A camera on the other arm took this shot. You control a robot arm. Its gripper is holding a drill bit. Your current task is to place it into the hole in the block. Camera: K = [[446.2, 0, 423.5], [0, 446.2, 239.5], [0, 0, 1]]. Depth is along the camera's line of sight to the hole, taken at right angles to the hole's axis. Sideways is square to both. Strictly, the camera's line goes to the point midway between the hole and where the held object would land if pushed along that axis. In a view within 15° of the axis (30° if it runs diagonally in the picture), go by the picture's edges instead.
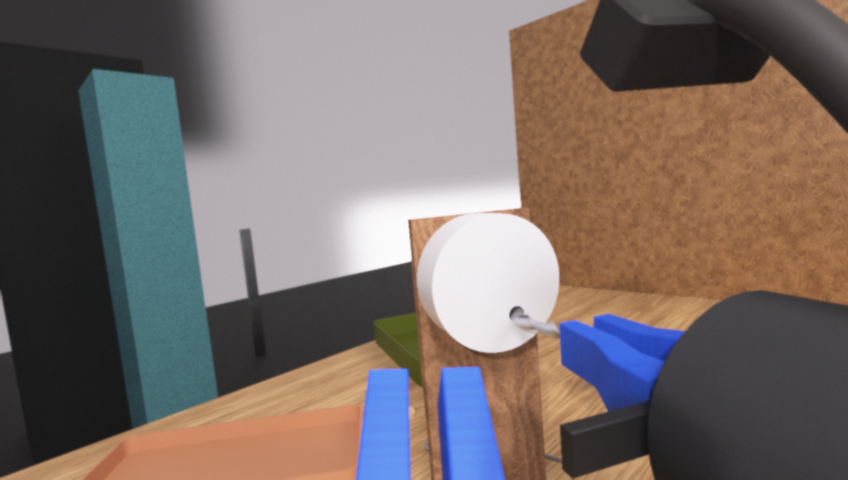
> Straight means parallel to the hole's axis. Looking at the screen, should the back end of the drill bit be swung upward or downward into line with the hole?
downward
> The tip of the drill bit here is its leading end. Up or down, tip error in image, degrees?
Down 4.8°
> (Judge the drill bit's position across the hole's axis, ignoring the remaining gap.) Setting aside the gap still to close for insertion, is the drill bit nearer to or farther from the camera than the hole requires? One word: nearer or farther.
farther
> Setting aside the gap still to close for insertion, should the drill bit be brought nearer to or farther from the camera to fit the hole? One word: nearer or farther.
nearer
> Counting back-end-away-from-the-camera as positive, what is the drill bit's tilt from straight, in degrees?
7.2 degrees
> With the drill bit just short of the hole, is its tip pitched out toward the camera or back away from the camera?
Out toward the camera
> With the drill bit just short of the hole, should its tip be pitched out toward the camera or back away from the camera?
Back away from the camera
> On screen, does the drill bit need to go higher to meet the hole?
Yes
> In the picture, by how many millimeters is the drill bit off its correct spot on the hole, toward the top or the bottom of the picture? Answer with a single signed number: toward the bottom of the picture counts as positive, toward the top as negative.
+2 mm
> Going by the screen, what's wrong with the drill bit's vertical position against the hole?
It's low
